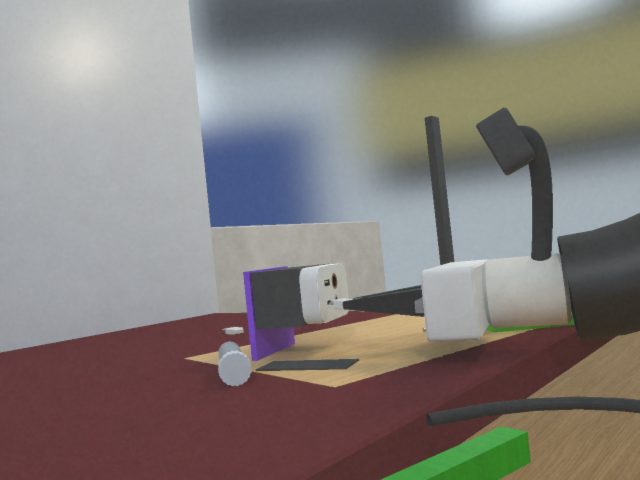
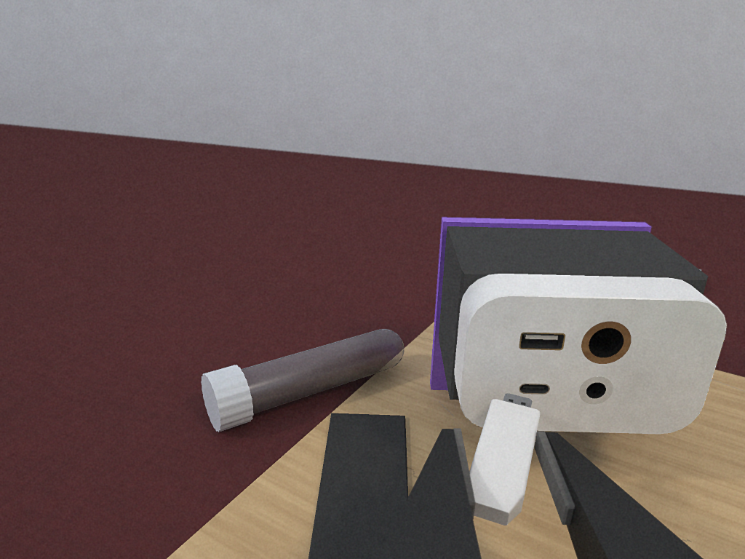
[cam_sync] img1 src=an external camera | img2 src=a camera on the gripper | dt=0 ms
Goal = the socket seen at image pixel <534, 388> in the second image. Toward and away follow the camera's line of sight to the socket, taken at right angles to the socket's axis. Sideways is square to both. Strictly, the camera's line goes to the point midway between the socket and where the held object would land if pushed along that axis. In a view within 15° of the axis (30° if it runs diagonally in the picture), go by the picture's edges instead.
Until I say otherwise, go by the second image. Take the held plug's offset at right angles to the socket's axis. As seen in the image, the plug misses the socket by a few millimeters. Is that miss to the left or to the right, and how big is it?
To the left, 6 mm
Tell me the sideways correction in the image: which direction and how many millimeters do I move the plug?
Right, 6 mm
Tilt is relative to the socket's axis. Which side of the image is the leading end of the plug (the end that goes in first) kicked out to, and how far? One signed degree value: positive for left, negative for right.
-21°
